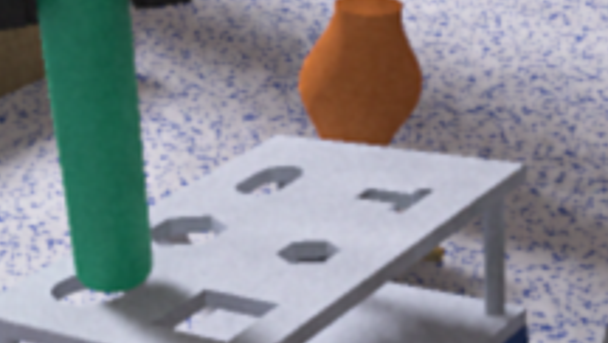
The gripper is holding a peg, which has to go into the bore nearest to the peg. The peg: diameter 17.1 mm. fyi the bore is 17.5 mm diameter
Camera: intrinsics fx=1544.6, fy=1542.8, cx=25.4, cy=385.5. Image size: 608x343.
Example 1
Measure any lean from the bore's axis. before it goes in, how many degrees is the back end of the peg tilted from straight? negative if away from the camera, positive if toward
+22°

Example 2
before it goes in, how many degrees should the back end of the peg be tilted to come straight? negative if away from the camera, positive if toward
-22°

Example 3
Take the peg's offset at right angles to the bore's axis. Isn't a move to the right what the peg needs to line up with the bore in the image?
No
